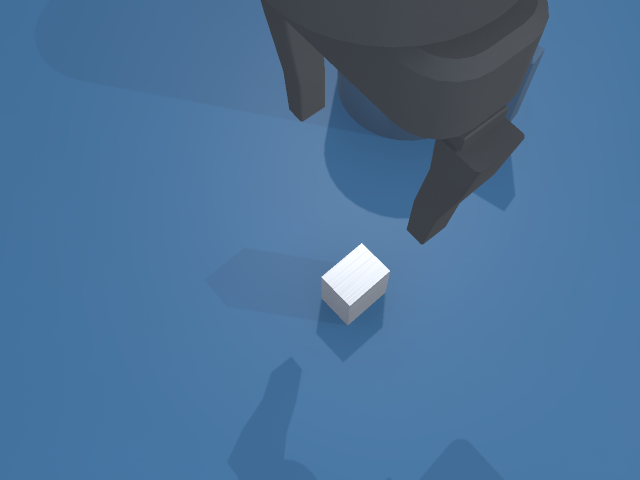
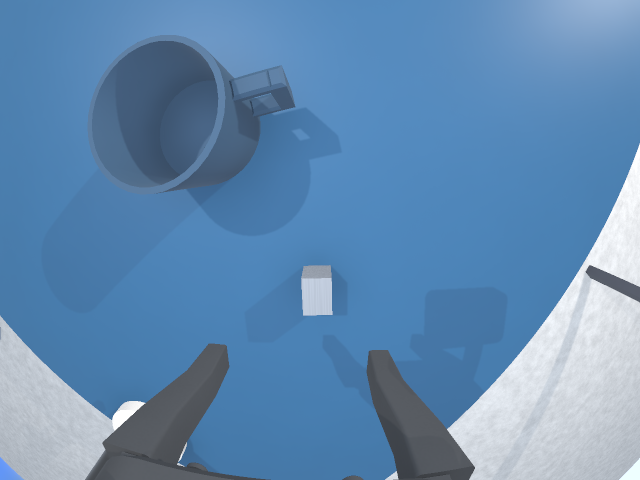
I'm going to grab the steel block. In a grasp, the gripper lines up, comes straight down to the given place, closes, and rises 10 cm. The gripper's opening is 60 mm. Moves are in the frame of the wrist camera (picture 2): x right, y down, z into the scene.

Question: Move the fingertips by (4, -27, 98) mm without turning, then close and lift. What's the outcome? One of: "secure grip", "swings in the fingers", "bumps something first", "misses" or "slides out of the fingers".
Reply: secure grip
